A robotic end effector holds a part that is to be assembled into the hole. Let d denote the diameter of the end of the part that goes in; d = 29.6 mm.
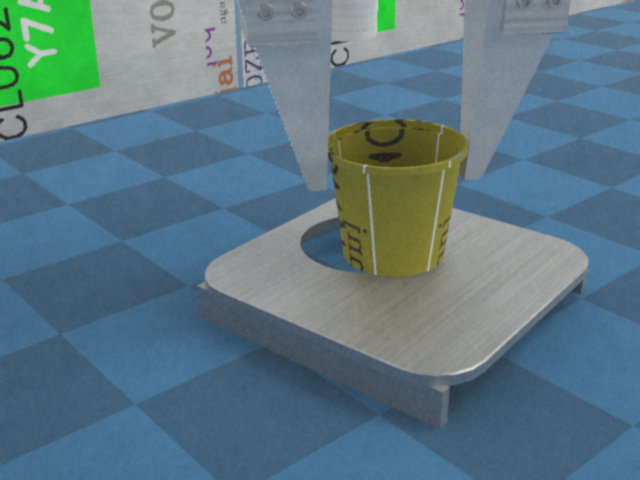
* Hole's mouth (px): (366, 241)
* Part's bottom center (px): (393, 252)
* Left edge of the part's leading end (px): (343, 251)

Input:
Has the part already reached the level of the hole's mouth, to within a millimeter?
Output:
Yes
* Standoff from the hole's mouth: 0.5 mm
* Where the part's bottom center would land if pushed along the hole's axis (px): (393, 253)

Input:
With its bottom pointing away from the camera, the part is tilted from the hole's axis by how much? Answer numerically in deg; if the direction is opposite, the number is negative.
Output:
0.7

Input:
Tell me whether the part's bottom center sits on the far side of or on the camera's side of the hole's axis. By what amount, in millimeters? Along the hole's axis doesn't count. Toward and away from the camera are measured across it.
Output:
7.6 mm to the camera's side
